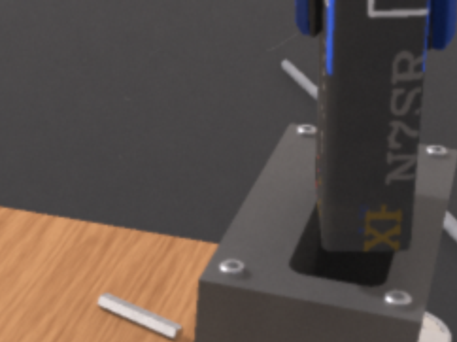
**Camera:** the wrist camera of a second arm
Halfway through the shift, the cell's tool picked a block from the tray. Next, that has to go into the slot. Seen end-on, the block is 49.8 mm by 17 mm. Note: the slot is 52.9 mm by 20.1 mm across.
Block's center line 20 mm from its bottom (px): [363, 115]
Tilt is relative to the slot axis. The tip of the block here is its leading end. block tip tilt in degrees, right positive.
7
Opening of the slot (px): [354, 225]
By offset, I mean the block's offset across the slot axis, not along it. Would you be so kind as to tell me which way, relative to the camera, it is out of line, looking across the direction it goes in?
Toward the camera
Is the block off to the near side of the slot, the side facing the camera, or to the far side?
near
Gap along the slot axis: 4.7 mm
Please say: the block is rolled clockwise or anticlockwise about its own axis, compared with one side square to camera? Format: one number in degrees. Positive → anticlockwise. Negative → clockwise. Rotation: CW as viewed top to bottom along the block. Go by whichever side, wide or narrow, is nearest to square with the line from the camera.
5
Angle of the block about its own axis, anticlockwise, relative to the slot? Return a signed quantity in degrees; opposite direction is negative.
12
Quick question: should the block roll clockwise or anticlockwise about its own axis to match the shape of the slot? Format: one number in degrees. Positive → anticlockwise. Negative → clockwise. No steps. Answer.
-12
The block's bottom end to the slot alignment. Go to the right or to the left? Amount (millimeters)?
0.4 mm left
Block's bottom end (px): [358, 211]
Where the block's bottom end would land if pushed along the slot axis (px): [355, 232]
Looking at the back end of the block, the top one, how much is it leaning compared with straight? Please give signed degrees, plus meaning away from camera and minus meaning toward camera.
+6°
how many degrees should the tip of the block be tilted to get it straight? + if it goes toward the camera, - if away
-6°
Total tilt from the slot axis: 9 deg
